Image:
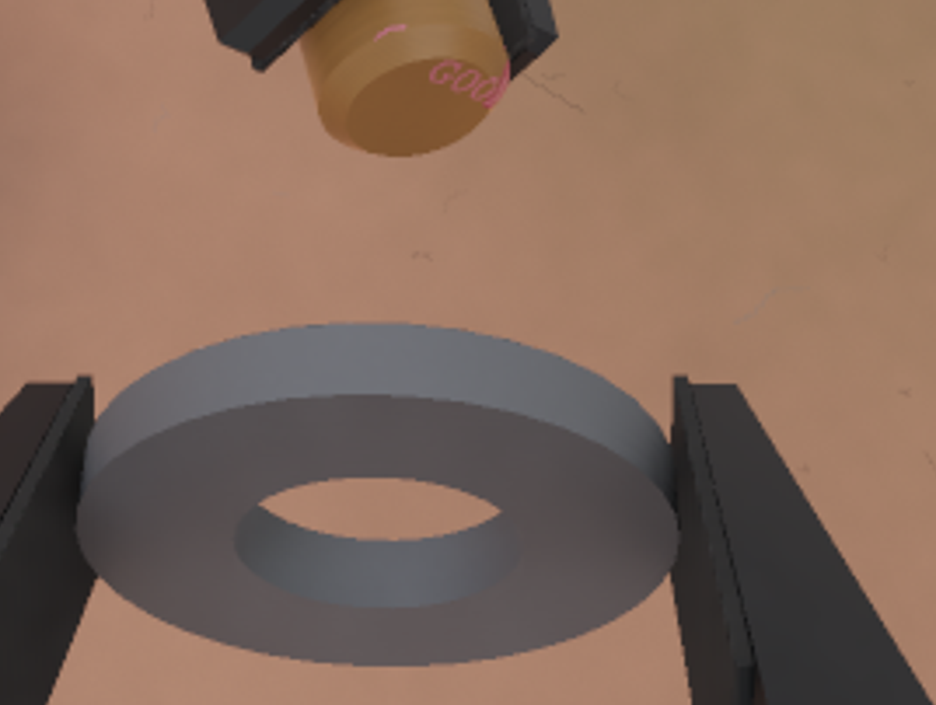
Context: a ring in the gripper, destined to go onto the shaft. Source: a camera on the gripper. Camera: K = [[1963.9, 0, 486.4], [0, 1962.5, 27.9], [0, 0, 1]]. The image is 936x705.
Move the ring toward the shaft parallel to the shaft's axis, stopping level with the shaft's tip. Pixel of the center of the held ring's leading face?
[292, 138]
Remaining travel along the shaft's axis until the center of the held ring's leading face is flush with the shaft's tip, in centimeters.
3.28 cm
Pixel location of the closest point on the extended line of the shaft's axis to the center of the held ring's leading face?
[526, 439]
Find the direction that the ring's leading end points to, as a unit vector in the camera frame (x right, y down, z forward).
[0.00, -0.76, 0.65]
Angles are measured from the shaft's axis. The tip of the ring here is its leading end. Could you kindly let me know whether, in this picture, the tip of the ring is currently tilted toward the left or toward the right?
The tip is tilted toward the right.
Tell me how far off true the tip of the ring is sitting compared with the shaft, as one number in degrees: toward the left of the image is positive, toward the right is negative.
-15°
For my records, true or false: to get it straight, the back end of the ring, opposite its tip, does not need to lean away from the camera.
False
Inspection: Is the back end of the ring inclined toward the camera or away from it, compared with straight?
The back end is inclined 2° toward the camera.
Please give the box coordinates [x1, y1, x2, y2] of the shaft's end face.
[346, 58, 493, 157]
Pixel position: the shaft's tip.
[420, 108]
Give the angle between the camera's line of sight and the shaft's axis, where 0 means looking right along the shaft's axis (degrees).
53
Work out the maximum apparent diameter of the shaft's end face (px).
153
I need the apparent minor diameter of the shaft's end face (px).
91
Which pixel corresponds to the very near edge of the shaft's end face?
[409, 62]
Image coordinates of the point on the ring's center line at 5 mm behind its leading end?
[379, 538]
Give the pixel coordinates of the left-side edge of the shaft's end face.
[347, 130]
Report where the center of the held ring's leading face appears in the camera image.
[381, 476]
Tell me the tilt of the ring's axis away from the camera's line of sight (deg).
62
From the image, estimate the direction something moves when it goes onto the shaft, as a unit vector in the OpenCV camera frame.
[-0.26, -0.74, 0.62]
